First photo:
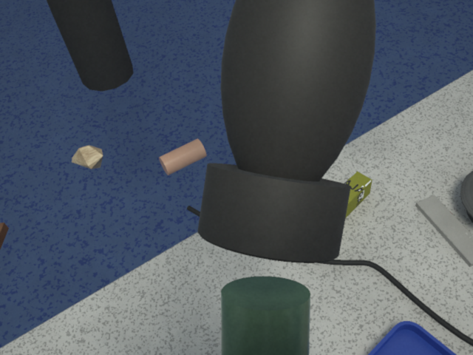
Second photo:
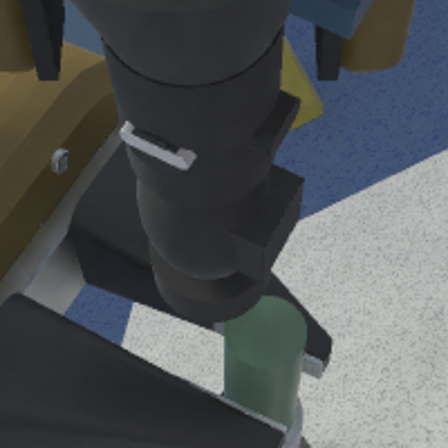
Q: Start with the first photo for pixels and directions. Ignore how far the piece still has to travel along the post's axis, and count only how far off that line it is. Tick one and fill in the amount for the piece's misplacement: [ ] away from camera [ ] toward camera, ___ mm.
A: Toward camera, 11.2 mm
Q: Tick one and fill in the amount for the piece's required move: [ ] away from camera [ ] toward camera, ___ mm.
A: Away from camera, 11.2 mm
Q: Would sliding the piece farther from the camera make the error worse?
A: No
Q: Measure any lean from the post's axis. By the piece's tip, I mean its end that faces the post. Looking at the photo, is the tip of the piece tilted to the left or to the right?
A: To the left.
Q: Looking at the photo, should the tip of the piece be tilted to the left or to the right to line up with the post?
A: To the right.
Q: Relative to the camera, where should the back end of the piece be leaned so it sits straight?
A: Toward the camera
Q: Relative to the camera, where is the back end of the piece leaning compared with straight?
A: Away from the camera
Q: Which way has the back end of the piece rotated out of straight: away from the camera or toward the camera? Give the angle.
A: Away from the camera, 4°
